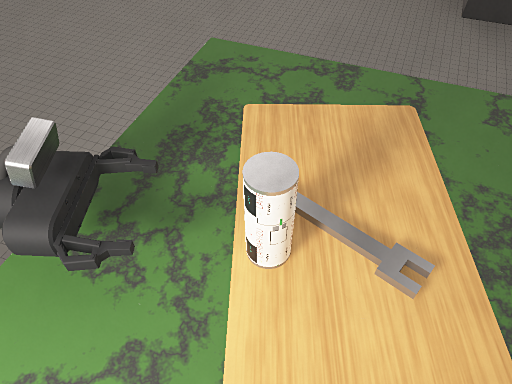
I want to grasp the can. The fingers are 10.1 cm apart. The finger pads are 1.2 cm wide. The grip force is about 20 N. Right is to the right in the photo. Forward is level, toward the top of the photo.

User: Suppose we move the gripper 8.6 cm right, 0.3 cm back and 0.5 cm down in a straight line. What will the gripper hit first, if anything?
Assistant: Nothing
